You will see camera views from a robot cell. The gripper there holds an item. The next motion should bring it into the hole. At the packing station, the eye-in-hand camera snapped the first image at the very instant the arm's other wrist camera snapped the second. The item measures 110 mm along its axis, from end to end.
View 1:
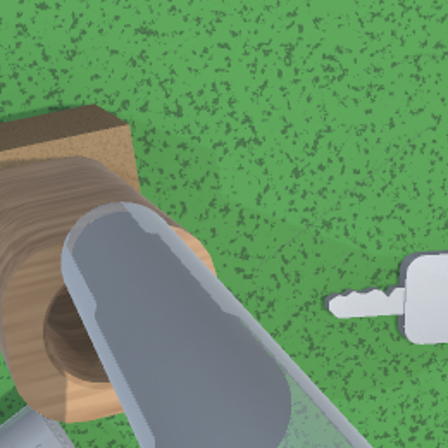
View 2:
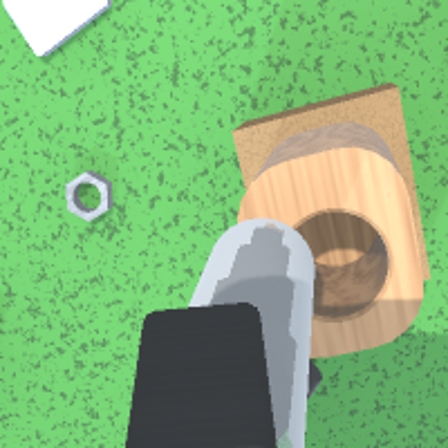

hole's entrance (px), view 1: [105, 327]
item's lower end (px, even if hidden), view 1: [118, 258]
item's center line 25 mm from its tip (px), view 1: [151, 307]
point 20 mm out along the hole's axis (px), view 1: [136, 371]
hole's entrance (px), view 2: [334, 266]
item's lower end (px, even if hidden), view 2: [261, 269]
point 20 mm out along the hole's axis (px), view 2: [333, 291]
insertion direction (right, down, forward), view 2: [0.14, -0.40, 0.91]
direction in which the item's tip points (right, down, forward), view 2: [0.13, -0.47, 0.88]
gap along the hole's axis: 4.5 mm
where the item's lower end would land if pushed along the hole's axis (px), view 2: [263, 264]
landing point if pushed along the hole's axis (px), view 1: [112, 251]
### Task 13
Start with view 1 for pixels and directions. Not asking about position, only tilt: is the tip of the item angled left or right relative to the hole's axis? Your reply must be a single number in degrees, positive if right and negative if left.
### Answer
4
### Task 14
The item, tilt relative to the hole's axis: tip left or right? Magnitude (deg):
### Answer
4 degrees right
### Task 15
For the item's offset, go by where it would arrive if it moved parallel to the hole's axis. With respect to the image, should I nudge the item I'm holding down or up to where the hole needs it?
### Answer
down
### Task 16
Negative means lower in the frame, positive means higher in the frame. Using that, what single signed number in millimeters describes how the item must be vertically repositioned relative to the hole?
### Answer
-14.2 mm
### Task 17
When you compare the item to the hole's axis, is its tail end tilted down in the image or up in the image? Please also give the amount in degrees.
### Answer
0 degrees
